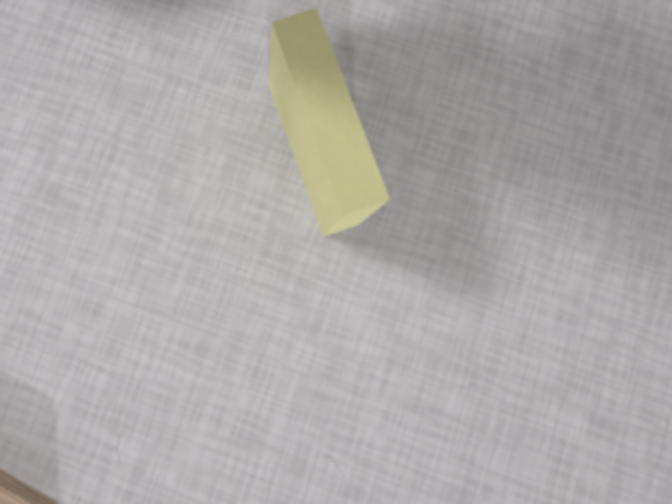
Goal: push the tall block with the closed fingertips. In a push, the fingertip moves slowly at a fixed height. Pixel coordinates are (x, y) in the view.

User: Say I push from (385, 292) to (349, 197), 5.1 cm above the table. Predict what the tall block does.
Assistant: It slides along with almost no turn.
